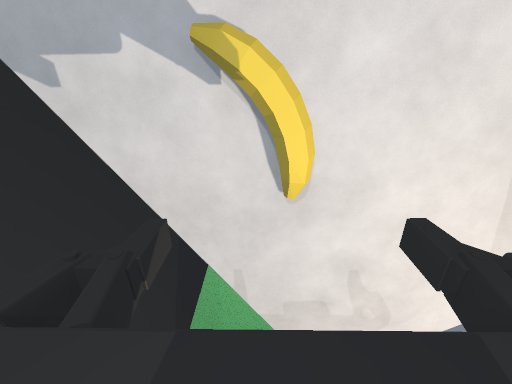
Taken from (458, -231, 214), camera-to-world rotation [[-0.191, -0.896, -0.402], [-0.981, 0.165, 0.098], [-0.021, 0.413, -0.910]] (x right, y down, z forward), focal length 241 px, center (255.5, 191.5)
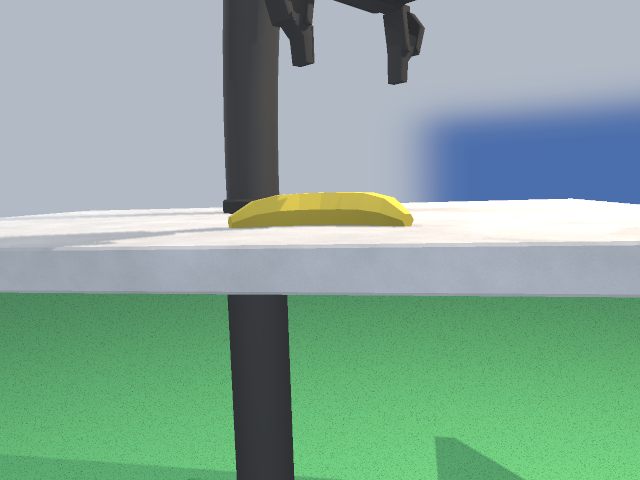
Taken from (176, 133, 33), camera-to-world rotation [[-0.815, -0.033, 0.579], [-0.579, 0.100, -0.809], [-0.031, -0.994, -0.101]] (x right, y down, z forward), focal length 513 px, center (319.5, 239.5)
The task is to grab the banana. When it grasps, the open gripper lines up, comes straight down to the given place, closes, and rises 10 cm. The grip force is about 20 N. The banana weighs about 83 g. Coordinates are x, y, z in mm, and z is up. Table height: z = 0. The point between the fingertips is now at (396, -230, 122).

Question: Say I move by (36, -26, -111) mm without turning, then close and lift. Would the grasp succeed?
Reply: Yes.

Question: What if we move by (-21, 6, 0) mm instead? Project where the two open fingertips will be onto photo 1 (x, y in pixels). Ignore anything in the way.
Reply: (172, 269) and (386, 270)

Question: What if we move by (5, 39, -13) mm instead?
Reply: (102, 221) and (307, 221)

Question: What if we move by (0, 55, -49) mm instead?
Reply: (116, 203) and (274, 202)

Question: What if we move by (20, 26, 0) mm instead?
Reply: (97, 202) and (341, 202)
